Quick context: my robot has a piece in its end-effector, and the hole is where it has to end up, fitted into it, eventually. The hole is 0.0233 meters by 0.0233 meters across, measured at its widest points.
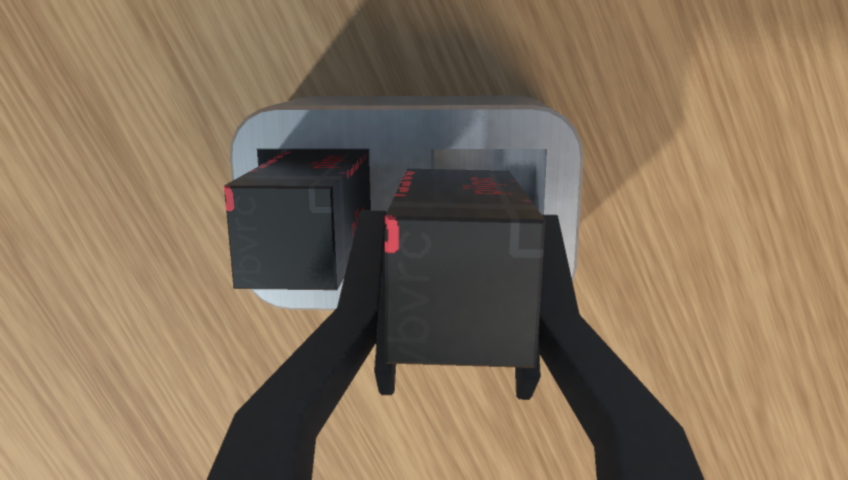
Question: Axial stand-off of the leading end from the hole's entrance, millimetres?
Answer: Hard to tell from nearly end-on: probably 4 to 18 mm. A look from the side would help.
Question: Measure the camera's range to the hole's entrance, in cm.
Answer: 13.5 cm
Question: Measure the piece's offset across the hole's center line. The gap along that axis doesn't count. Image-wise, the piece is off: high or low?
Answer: High
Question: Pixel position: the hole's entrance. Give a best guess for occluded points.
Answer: [487, 205]
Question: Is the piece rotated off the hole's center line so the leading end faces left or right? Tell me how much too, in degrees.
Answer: 1 degree left
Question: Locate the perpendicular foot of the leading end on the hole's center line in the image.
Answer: [490, 223]
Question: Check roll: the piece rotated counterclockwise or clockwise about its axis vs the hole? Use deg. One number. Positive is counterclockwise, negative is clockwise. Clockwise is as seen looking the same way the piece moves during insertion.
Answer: -1
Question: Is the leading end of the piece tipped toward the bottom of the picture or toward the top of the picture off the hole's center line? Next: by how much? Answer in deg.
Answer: 3 degrees down
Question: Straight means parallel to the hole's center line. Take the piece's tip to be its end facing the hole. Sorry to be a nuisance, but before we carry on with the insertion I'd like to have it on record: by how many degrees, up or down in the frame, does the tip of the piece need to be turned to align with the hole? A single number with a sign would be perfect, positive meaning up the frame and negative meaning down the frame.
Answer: +3°
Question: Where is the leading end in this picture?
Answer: [456, 218]
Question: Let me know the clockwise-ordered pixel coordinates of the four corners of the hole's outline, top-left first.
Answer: [430, 148], [547, 148], [541, 259], [431, 258]
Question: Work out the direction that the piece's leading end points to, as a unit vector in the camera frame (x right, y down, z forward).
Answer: [0.03, -0.23, 0.97]
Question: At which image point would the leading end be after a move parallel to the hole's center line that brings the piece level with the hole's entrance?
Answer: [457, 201]
